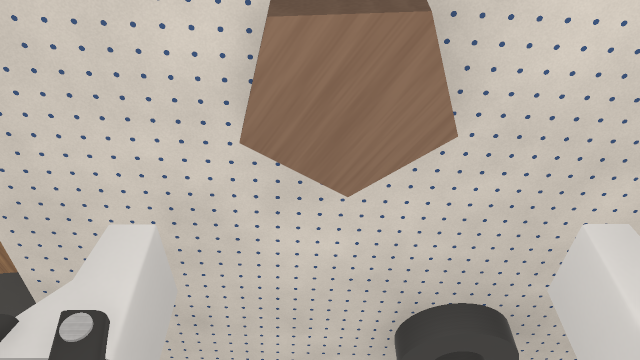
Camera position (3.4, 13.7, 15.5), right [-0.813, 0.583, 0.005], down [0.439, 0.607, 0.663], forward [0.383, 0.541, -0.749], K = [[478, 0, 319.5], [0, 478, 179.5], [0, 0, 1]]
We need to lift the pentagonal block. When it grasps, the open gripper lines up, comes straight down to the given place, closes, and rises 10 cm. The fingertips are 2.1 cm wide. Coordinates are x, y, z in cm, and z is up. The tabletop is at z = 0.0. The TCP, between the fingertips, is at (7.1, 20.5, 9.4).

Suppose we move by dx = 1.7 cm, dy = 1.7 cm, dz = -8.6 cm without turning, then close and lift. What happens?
A finger hits the pentagonal block on the way in.
